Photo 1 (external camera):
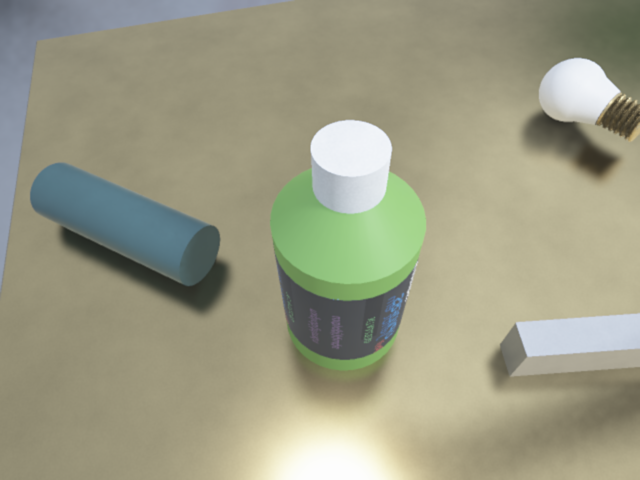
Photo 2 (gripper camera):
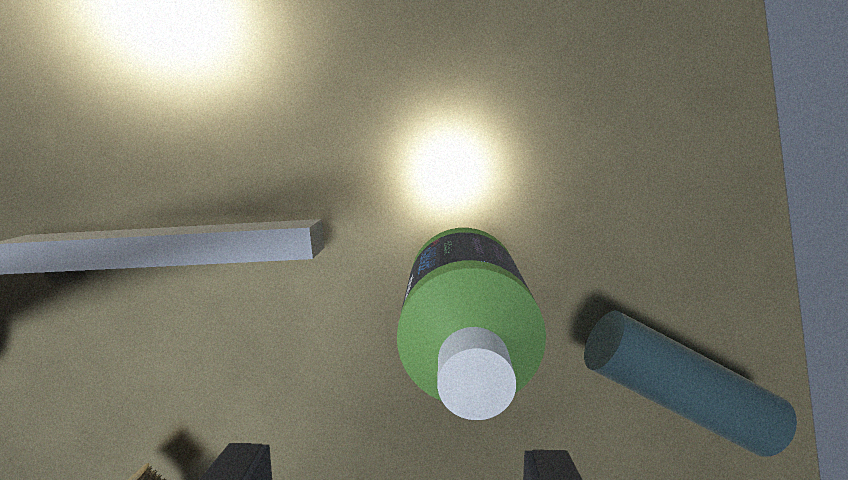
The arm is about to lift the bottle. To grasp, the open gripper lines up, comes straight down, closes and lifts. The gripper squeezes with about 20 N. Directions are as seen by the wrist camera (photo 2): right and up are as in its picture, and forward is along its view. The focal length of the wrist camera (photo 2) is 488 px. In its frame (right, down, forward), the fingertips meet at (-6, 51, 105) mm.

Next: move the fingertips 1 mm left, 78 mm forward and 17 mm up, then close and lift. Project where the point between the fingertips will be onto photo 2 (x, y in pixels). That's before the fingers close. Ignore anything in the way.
(406, 329)

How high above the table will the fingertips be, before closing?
117 mm

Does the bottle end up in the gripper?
No

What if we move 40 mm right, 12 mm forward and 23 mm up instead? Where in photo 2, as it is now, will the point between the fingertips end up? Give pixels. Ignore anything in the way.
(566, 358)

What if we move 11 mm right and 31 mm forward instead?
(443, 422)
